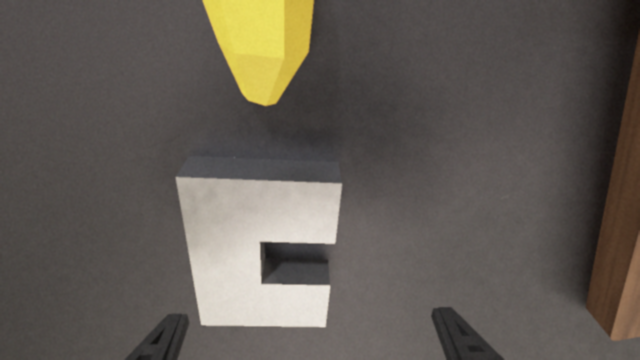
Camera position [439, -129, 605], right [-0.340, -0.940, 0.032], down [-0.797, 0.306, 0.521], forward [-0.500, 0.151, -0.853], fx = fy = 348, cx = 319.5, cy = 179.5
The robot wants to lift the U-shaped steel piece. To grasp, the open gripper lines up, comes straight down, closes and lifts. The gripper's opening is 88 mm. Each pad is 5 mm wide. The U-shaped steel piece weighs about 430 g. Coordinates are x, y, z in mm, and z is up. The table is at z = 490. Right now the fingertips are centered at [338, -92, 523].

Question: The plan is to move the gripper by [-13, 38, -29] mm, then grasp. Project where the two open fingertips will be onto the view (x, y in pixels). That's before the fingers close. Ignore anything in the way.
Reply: [149, 301] and [337, 296]

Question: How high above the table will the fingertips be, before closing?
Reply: 4 mm

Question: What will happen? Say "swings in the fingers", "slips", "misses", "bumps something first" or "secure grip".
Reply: slips

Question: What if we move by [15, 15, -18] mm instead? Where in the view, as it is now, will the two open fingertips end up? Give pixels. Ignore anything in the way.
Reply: [147, 265] and [374, 260]
